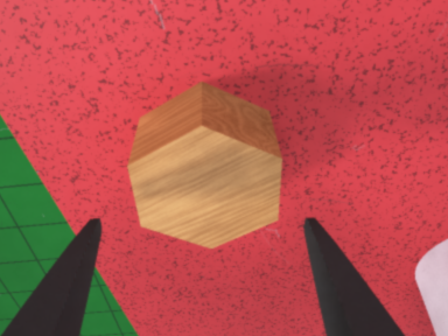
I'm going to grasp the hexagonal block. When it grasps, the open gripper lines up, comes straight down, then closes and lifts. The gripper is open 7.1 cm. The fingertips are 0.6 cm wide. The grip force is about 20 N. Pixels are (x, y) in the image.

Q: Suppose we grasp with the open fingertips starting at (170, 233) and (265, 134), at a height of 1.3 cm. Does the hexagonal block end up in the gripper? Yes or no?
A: No
